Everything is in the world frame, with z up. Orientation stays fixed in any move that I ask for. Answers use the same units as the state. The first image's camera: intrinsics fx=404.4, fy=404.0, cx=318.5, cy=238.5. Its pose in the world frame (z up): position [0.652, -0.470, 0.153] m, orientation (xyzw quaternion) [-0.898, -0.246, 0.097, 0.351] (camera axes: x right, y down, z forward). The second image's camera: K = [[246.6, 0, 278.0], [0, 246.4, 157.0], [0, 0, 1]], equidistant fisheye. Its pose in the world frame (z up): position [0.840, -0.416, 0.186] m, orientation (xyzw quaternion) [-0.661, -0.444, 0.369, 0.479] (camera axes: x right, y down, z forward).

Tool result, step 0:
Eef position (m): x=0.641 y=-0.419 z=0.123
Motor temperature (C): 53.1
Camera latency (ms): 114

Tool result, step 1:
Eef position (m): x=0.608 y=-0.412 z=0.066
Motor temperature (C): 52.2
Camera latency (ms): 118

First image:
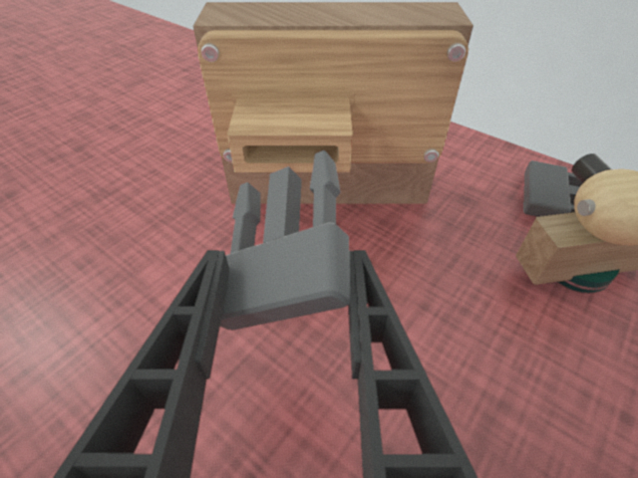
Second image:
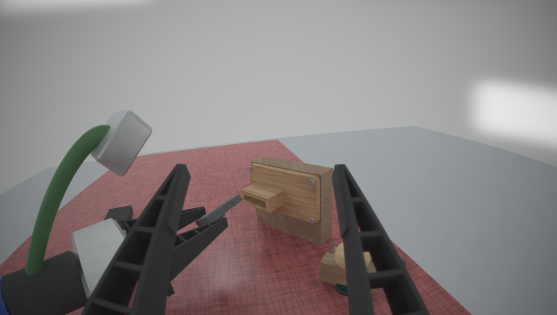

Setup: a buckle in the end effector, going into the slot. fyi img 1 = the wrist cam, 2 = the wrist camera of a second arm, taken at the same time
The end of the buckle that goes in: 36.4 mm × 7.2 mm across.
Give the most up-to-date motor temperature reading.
52.2 C

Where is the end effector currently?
x=0.608 y=-0.412 z=0.066

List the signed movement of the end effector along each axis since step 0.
x=-0.033 y=0.007 z=-0.057

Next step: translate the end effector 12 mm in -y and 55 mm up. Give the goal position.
x=0.608 y=-0.424 z=0.121
